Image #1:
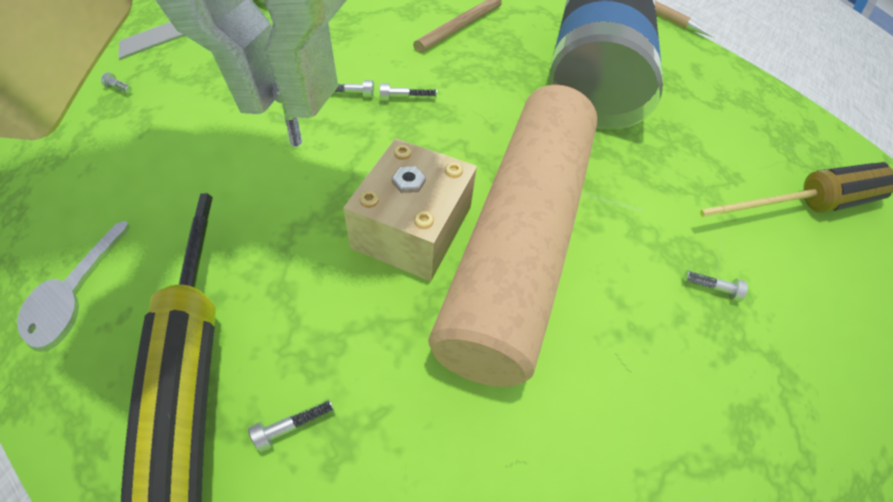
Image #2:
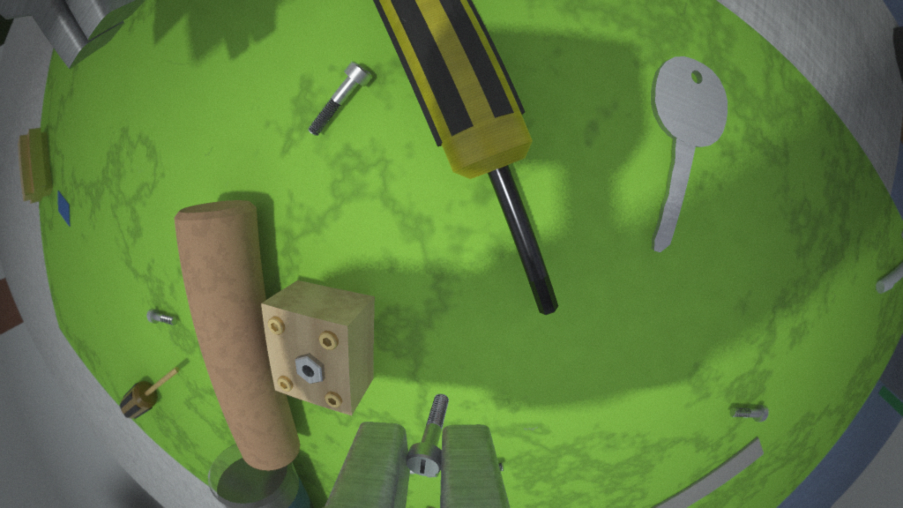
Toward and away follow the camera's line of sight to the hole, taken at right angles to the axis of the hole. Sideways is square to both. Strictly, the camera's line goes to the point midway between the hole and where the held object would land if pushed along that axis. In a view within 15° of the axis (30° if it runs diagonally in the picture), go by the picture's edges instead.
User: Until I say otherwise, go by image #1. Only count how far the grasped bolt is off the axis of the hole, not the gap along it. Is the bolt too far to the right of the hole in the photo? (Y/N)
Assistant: N

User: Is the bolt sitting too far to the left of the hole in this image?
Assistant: Yes

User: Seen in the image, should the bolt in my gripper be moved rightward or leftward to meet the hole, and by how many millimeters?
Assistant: Rightward, 33 mm

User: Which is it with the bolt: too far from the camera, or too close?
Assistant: Too far from the camera, 21 mm.
